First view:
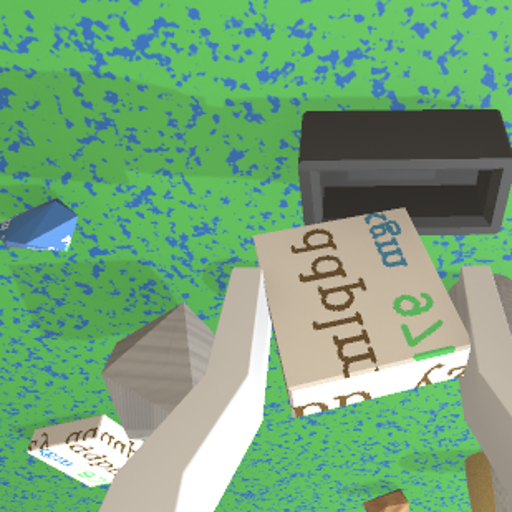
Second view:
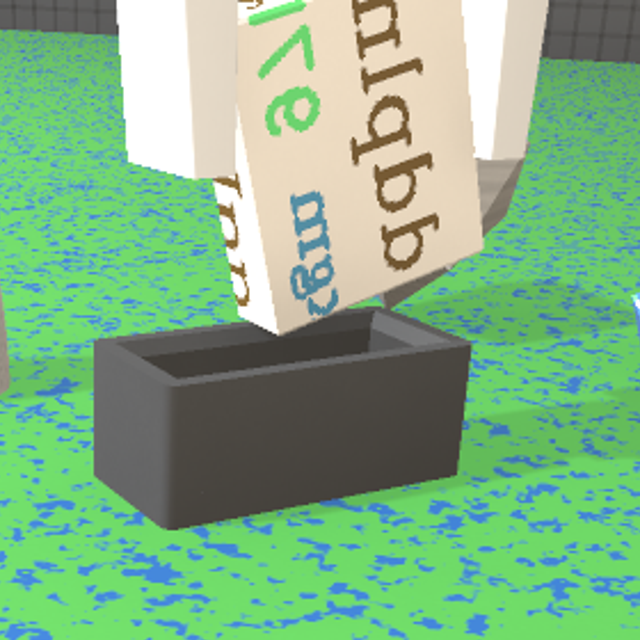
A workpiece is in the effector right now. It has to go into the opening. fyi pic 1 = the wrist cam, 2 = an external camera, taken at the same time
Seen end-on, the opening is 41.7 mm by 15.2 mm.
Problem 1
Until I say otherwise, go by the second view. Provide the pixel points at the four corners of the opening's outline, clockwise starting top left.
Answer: (133, 344), (371, 315), (431, 339), (183, 373)
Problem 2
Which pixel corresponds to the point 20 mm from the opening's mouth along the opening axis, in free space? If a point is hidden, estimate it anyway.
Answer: (292, 201)
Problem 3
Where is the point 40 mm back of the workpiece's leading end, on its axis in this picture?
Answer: (325, 15)
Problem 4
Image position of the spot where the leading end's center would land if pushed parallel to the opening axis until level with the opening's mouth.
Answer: (360, 316)
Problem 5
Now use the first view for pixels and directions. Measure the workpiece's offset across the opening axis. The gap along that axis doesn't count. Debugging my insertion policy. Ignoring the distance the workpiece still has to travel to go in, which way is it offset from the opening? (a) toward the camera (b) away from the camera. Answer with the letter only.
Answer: b
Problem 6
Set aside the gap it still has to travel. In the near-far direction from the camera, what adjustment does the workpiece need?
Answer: Move it nearer the camera.
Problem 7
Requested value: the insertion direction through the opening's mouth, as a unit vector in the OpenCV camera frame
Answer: [-0.02, -0.75, 0.66]
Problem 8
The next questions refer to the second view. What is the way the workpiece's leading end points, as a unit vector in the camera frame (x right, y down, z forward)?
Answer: [0.20, 0.83, 0.53]
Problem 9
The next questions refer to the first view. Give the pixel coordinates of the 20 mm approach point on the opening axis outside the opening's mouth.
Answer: (410, 258)
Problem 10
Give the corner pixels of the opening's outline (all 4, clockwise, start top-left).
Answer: (318, 176), (493, 174), (484, 221), (322, 223)
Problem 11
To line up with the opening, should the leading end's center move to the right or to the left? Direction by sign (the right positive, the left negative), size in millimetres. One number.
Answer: 19
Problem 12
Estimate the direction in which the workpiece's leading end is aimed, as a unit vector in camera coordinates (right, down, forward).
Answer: [-0.28, -0.72, 0.64]
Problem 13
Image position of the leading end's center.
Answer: (331, 236)
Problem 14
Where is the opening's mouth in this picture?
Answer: (405, 200)
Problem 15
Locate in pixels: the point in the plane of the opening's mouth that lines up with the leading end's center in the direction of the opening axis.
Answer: (331, 223)
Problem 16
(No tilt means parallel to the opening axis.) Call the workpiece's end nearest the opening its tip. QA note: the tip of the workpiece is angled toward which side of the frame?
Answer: Left
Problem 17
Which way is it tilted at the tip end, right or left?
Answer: left
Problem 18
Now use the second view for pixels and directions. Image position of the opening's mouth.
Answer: (284, 341)
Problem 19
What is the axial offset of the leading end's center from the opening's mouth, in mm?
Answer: 5 mm
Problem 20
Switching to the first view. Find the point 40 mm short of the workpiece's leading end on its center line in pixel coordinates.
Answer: (377, 365)
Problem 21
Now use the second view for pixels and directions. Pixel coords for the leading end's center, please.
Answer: (362, 285)
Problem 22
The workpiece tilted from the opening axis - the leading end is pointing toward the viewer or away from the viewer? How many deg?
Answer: away, 9 degrees
